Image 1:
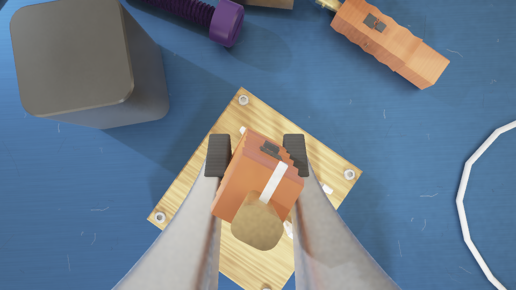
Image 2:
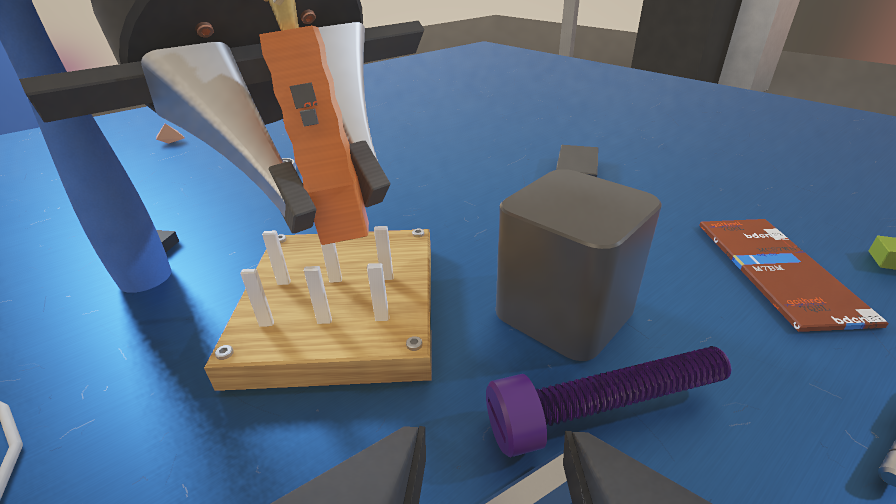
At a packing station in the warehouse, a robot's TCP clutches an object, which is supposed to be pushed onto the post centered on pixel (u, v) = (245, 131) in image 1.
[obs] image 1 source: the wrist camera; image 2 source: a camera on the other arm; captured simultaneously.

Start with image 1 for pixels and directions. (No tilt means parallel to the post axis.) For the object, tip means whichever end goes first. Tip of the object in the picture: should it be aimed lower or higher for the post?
lower

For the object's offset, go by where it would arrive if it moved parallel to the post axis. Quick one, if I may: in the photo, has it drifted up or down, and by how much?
Down, 8.1 mm

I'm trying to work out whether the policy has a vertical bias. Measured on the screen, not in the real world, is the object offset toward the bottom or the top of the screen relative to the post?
Bottom

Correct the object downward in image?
No

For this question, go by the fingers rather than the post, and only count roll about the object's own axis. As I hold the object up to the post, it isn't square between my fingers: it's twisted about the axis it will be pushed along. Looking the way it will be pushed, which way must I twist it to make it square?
Counterclockwise

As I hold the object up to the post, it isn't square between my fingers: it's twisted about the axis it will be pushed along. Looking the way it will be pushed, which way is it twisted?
Clockwise

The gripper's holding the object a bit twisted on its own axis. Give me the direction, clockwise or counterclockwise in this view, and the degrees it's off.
Clockwise, 28°

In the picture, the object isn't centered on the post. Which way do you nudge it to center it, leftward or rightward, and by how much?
Leftward, 5.1 mm

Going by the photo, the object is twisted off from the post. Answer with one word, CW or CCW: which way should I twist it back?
CW
